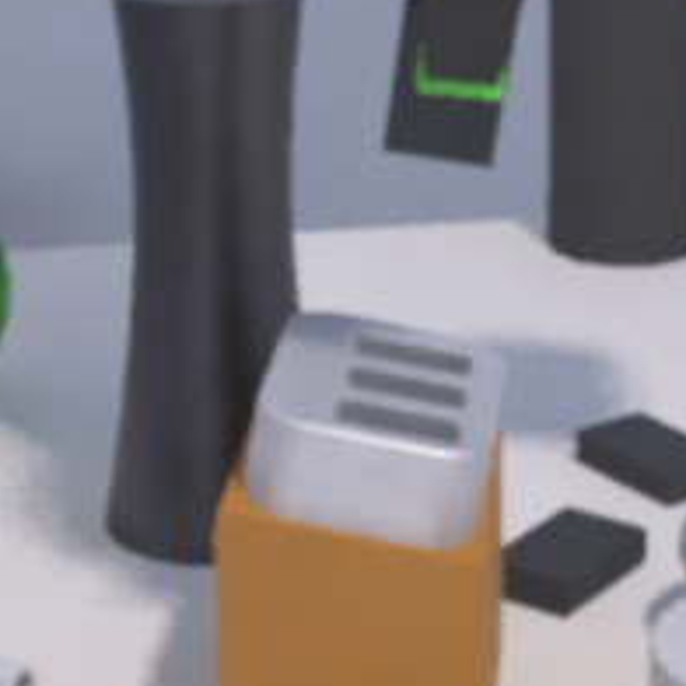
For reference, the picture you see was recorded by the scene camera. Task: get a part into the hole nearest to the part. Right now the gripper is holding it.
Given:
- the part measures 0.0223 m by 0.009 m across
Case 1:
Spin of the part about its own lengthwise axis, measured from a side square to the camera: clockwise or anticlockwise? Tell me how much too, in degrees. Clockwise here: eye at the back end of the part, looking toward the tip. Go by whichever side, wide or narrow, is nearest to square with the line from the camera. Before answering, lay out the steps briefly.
Across its tip, its midline runs from (383, 138) to (493, 155)
Square to the camera, that would run from (384, 137) to (493, 156)
So it's rolled about 1° anticlockwise
Final answer: 1° anticlockwise
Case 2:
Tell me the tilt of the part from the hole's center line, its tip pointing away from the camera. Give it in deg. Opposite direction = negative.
20
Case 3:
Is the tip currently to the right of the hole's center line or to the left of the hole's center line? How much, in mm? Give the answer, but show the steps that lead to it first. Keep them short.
Tip at (438, 146), hole at (413, 355)
Gap along the axis ≈ 43.3 mm
Pushed straight in, it lands at (400, 345)
Its miss has a component of 14.3 px to the left
Scale that way ≈ 4.89 px/mm
Offset = 14.3 / 4.89 = 2.9 mm
Final answer: 2.9 mm left
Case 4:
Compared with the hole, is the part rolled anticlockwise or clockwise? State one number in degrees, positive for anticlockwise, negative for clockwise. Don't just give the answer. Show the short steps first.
Across its tip, its midline runs from (383, 138) to (493, 155)
Matched to the hole, that would run from (384, 136) to (493, 157)
So it's rolled about 3° anticlockwise
Final answer: 3
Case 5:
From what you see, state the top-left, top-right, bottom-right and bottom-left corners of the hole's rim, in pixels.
(357, 334), (473, 358), (470, 377), (352, 353)
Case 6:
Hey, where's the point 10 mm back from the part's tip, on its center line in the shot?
(445, 106)
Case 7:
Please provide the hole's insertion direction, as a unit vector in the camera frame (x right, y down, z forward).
[-0.17, 0.96, 0.22]
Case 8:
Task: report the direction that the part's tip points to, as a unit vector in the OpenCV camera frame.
[-0.12, 0.84, 0.53]
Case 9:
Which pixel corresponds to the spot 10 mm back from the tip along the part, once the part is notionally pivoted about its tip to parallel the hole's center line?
(447, 99)
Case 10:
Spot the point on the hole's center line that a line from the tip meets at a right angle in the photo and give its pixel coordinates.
(451, 155)
